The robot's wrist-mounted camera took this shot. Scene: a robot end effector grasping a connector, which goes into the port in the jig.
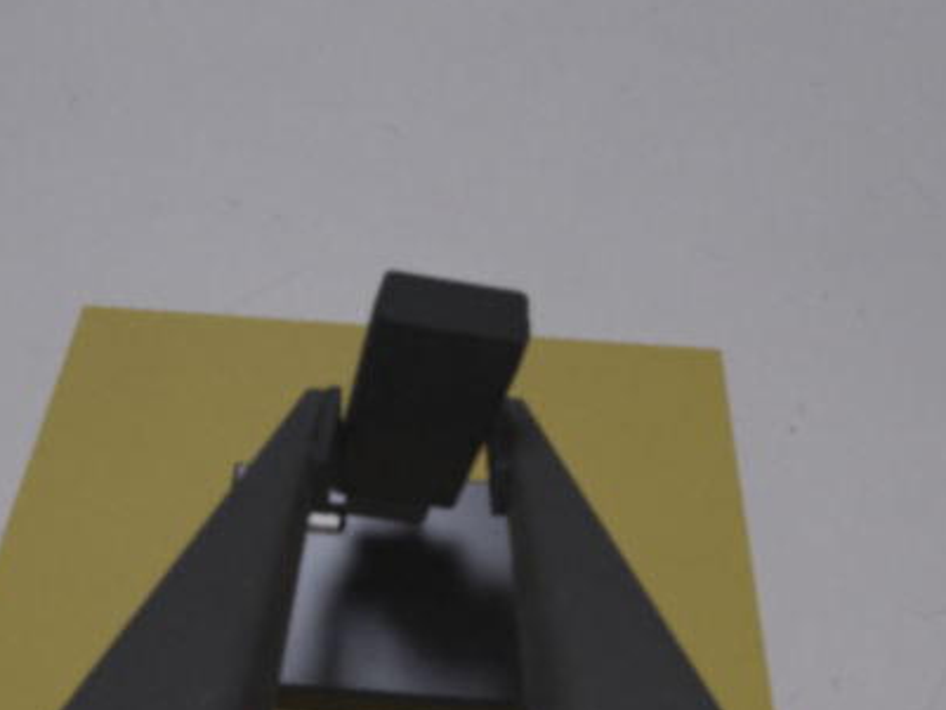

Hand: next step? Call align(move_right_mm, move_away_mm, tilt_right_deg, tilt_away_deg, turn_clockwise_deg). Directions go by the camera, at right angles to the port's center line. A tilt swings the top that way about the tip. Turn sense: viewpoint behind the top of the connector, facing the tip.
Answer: align(-13.1, 2.5, -10, -1, 2)

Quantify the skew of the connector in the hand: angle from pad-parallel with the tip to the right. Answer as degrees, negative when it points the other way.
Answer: -10

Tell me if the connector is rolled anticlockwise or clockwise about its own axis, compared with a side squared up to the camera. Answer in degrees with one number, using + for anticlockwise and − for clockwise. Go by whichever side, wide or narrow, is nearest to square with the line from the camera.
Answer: 14
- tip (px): (385, 505)
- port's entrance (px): (305, 516)
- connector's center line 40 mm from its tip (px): (439, 353)
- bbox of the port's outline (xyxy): [261, 496, 349, 536]
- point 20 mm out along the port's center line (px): (297, 454)
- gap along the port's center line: 6.4 mm
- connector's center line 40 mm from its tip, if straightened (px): (385, 358)
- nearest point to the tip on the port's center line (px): (303, 497)
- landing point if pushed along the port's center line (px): (385, 523)
